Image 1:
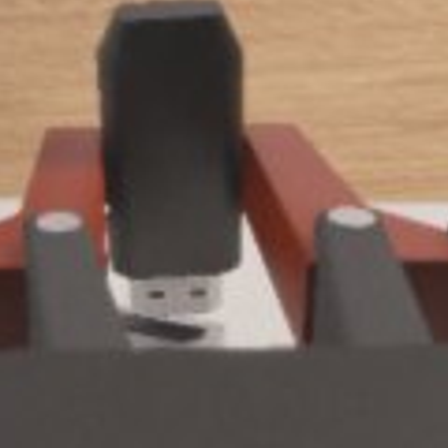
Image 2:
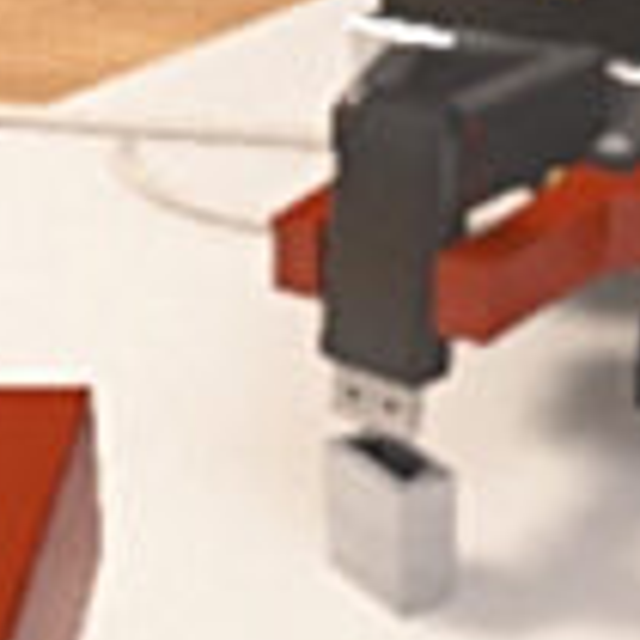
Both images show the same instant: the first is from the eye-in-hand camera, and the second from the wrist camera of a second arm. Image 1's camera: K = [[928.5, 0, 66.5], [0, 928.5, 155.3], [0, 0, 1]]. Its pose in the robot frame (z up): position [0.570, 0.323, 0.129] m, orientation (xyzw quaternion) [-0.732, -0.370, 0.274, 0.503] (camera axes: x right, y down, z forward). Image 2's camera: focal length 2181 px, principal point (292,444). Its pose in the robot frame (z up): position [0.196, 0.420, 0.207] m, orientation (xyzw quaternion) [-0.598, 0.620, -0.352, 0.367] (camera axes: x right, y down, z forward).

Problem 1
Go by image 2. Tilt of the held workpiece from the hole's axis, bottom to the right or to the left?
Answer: Left
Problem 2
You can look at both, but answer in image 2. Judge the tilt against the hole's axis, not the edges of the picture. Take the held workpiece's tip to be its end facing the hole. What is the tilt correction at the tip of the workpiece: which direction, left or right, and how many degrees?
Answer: Right, 6.1°
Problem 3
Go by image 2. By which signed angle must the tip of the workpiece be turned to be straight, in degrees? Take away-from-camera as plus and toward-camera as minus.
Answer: +4.6°
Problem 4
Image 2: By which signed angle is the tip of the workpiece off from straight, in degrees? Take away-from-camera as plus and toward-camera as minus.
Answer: -4.6°
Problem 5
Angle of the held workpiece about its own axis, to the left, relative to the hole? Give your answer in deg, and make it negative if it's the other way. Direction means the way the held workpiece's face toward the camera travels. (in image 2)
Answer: -22.2
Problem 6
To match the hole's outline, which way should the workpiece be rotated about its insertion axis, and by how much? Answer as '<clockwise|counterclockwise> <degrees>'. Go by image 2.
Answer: clockwise 22.2
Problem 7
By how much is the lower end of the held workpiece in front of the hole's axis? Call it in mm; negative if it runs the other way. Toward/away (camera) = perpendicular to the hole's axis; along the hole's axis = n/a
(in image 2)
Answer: -3
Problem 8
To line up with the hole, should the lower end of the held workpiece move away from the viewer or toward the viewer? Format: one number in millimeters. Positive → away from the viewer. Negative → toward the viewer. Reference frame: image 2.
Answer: -3
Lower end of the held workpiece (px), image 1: (175,307)
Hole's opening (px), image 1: (156,328)
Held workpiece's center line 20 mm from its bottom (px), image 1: (172,195)
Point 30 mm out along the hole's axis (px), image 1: (157,149)
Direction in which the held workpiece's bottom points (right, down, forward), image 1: [0.08, 0.89, 0.46]
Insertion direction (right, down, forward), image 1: [0.03, 0.94, 0.35]
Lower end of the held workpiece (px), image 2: (377,422)
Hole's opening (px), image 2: (389,457)
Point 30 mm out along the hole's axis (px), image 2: (386,267)
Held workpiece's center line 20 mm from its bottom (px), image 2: (390,293)
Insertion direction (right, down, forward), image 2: [0.03, 0.87, 0.48]
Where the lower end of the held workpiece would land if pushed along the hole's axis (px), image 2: (378,448)
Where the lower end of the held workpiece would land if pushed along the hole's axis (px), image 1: (175,332)
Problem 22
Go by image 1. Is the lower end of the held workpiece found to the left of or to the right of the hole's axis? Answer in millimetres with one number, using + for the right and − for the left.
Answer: 3
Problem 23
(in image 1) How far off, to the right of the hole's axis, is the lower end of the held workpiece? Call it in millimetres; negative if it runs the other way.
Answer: 3
